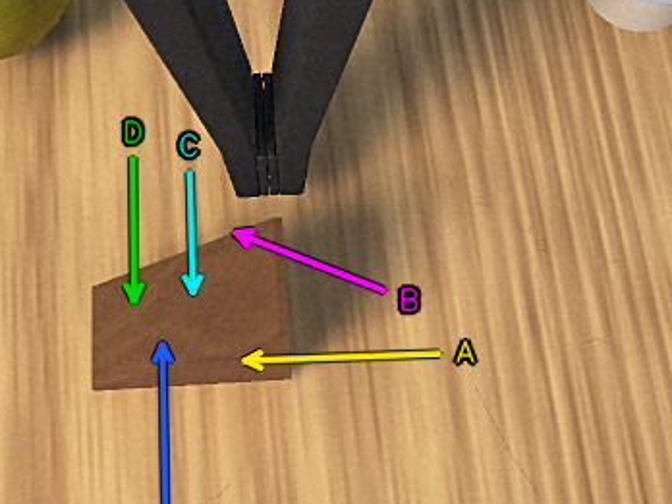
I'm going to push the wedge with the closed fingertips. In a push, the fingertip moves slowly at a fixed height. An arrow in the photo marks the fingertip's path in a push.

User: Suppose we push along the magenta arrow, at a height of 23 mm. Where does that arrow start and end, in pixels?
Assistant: From (383, 290) to (235, 232)

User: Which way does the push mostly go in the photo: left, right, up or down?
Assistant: left

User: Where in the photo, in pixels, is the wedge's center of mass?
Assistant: (213, 316)

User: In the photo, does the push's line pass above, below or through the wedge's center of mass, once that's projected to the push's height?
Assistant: Above it

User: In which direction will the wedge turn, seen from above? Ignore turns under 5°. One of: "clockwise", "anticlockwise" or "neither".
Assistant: anticlockwise
